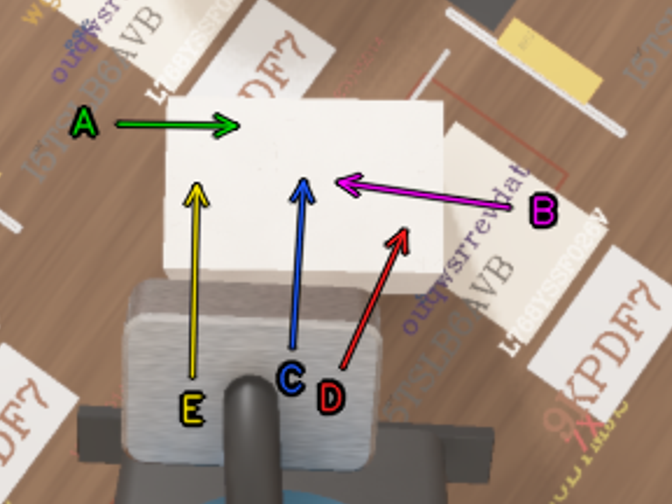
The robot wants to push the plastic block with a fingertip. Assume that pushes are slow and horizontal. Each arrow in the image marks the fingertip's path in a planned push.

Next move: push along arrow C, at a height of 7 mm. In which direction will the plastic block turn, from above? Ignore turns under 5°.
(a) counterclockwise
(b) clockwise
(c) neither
c
